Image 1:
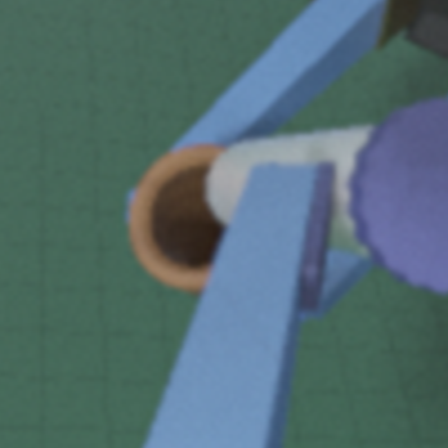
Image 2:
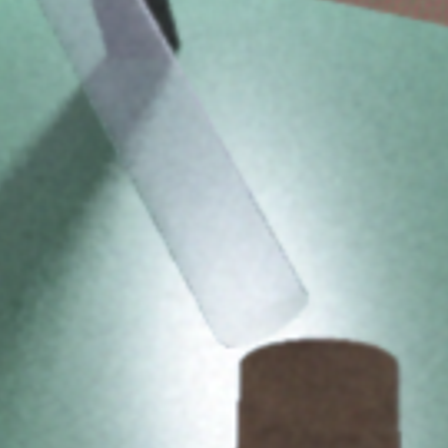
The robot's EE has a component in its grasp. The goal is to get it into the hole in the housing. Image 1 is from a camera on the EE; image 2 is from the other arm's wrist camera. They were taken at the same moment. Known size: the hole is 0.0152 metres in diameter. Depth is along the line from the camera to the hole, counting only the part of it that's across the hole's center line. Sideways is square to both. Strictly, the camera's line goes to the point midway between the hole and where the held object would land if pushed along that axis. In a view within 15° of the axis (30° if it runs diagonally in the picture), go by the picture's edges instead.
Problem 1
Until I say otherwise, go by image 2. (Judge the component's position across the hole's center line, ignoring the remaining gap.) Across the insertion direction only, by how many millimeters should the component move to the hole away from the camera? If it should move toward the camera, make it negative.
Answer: +6.7 mm
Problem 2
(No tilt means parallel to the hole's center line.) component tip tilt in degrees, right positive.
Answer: 28
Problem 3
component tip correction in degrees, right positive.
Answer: -28
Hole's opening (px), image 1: (196, 214)
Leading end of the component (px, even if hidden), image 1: (251, 186)
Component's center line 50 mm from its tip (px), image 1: (325, 189)
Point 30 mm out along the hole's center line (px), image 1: (125, 174)
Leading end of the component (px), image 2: (265, 323)
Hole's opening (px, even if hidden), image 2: (318, 363)
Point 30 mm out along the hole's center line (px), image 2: (319, 161)
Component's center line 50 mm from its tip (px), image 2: (103, 25)
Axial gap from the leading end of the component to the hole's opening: 2.9 mm
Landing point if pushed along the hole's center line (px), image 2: (265, 345)
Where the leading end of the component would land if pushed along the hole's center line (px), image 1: (257, 190)
